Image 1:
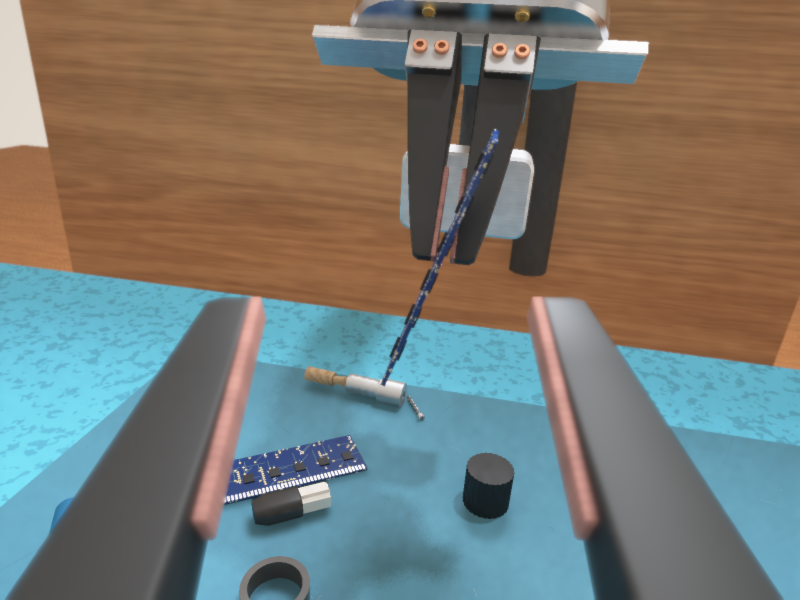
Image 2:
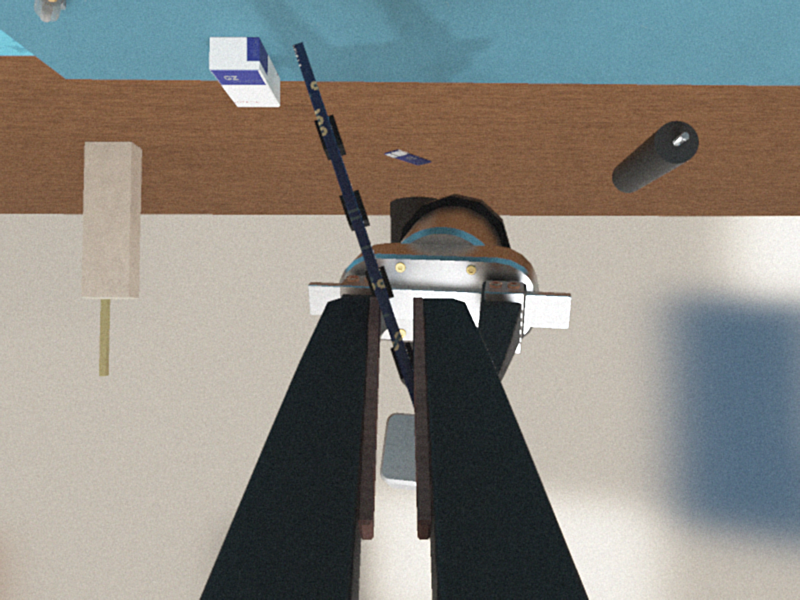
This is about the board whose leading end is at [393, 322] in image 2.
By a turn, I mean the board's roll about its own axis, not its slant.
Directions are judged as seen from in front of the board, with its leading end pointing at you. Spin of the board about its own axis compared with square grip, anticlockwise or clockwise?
Clockwise
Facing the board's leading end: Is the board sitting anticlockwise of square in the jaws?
No
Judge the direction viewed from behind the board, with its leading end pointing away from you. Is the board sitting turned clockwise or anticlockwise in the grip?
Anticlockwise
